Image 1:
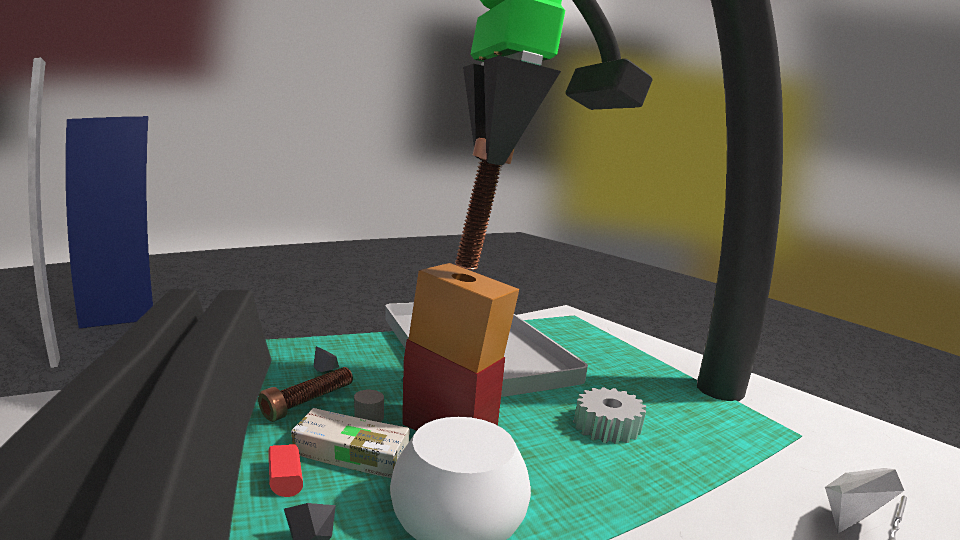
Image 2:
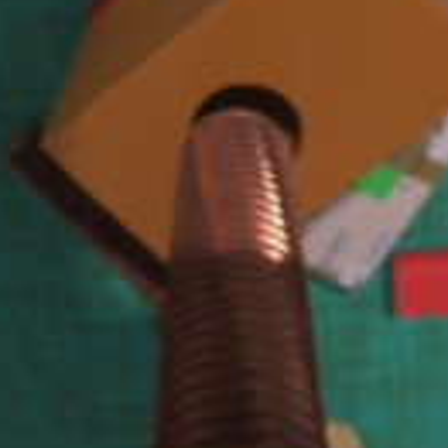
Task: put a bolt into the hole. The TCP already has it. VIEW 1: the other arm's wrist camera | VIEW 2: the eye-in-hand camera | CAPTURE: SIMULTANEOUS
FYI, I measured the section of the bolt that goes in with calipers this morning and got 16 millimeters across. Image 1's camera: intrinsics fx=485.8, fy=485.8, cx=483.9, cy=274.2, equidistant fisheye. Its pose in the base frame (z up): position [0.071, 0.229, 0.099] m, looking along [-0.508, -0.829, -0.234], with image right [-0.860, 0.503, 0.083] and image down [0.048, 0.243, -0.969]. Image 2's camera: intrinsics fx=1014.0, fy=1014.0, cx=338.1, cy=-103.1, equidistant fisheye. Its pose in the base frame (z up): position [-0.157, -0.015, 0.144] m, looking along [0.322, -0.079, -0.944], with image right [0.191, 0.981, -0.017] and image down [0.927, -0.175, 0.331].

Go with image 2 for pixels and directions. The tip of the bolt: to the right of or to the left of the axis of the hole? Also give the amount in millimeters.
1.4 mm left
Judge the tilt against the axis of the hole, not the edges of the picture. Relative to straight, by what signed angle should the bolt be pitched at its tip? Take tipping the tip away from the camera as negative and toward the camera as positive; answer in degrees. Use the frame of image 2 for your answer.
+2°
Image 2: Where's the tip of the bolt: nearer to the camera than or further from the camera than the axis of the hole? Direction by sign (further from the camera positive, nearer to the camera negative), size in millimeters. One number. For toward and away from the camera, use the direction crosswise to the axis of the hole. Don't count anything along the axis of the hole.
-0.5
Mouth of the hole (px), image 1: (463, 277)
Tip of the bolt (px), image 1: (466, 265)
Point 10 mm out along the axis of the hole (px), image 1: (466, 263)
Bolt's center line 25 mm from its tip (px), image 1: (474, 229)
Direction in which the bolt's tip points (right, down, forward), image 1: [-0.23, 0.93, 0.29]
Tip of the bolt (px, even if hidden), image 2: (235, 158)
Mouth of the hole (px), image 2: (246, 134)
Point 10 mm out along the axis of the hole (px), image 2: (246, 168)
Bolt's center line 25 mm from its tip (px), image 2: (236, 255)
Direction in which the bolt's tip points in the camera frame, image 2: [-0.09, -0.22, 0.97]
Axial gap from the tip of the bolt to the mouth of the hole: 8.0 mm
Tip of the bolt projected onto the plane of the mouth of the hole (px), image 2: (236, 131)
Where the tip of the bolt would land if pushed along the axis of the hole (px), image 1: (464, 276)
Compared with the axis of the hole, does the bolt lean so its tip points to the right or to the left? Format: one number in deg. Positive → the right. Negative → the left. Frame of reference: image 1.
-2
